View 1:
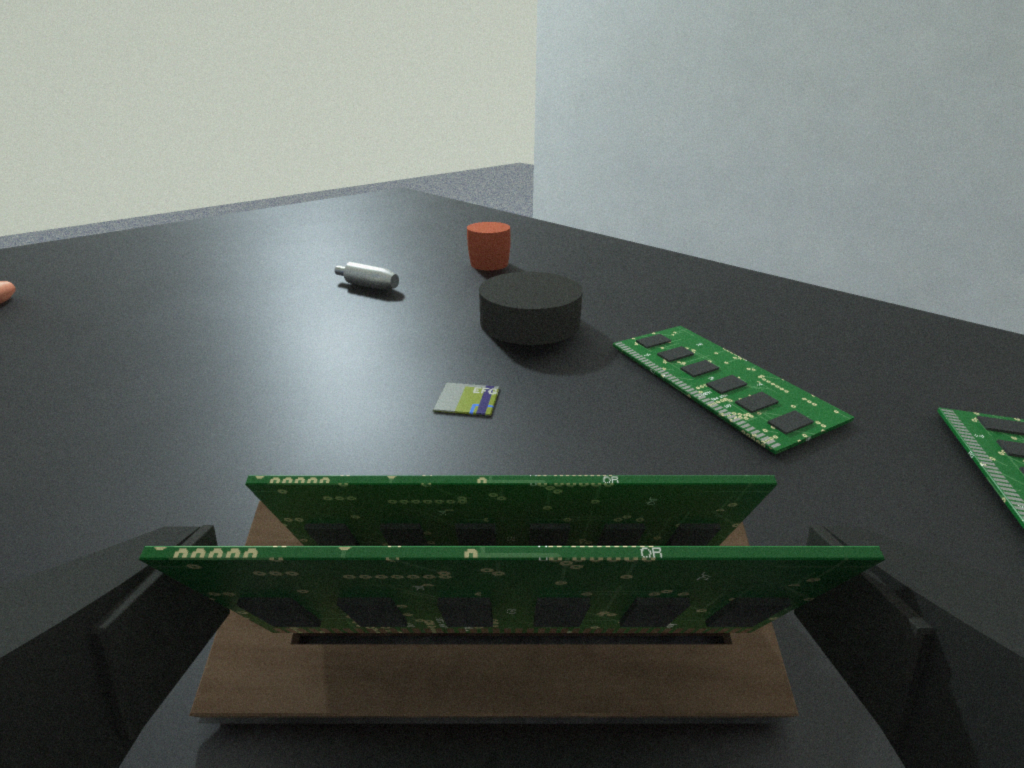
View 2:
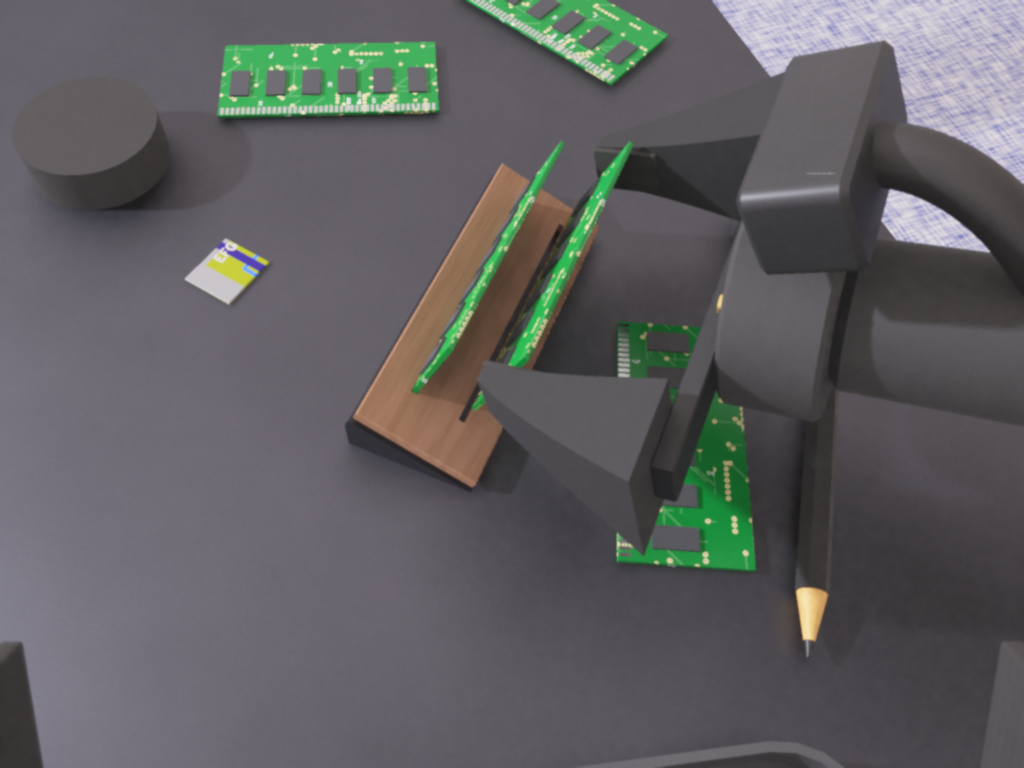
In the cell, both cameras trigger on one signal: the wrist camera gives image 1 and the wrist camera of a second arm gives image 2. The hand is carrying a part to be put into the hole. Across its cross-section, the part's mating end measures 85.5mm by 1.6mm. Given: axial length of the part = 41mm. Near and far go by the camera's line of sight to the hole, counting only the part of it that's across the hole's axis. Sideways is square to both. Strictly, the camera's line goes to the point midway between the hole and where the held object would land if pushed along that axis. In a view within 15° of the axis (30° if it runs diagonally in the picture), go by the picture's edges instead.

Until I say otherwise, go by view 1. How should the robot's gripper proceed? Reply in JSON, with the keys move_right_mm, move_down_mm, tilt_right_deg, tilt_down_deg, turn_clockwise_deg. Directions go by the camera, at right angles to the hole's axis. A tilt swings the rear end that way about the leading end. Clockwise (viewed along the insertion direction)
{"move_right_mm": -0.1, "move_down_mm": -0.2, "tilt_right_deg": 0, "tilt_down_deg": 0, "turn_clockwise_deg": 0}
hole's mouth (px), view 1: [511, 638]
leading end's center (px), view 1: [511, 628]
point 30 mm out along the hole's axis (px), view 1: [511, 597]
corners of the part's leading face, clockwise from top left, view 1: [287, 623], [736, 623], [739, 633], [284, 633]
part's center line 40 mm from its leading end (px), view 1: [512, 554]
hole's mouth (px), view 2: [515, 316]
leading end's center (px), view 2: [527, 303]
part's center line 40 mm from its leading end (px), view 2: [582, 242]
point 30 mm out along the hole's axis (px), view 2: [553, 274]
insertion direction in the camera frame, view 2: [-0.38, 0.35, 0.86]
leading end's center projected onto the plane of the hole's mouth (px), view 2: [515, 316]
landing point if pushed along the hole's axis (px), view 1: [511, 639]
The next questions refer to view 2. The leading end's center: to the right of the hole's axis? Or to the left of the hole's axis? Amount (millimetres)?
0 mm
